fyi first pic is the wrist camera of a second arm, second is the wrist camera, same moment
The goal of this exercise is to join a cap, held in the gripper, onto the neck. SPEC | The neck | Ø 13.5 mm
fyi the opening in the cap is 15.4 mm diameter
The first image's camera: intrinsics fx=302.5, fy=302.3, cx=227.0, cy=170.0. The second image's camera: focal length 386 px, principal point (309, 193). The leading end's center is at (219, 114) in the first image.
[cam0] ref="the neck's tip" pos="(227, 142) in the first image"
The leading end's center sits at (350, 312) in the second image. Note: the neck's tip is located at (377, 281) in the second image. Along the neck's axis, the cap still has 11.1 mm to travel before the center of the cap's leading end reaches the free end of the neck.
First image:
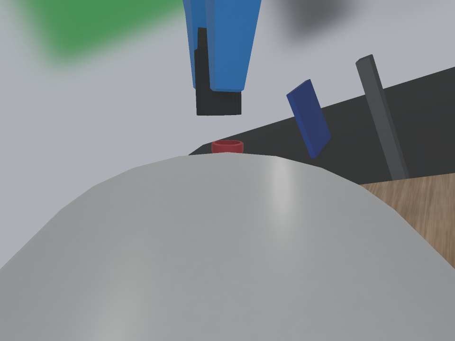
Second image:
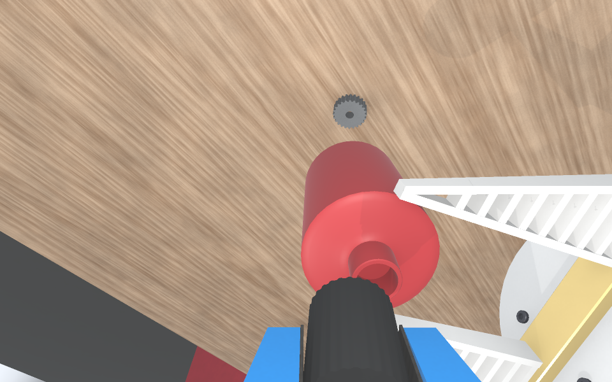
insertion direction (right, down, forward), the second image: [0.01, -0.36, 0.93]
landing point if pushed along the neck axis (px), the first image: (219, 139)
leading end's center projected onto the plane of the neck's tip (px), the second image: (347, 285)

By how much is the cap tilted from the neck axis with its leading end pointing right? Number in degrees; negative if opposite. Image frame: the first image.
1
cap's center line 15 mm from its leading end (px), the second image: (353, 360)
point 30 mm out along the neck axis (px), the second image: (401, 372)
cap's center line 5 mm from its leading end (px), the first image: (218, 103)
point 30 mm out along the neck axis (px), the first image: (227, 68)
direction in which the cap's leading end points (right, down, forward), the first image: [0.02, 0.98, 0.21]

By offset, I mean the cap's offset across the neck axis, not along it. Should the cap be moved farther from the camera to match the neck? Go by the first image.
No

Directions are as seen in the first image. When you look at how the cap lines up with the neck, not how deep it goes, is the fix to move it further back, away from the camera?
No
